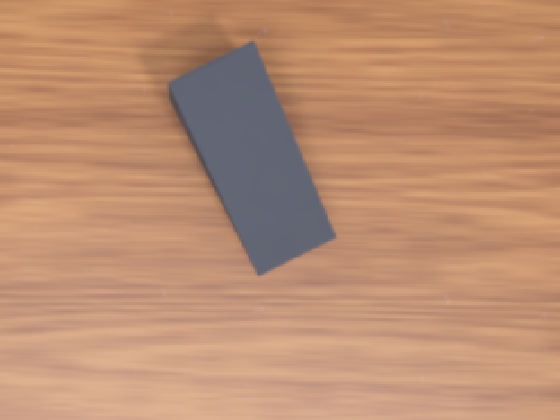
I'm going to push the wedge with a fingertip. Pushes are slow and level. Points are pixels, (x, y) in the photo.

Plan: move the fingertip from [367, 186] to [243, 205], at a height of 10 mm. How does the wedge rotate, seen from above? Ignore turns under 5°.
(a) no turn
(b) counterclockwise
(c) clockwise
c
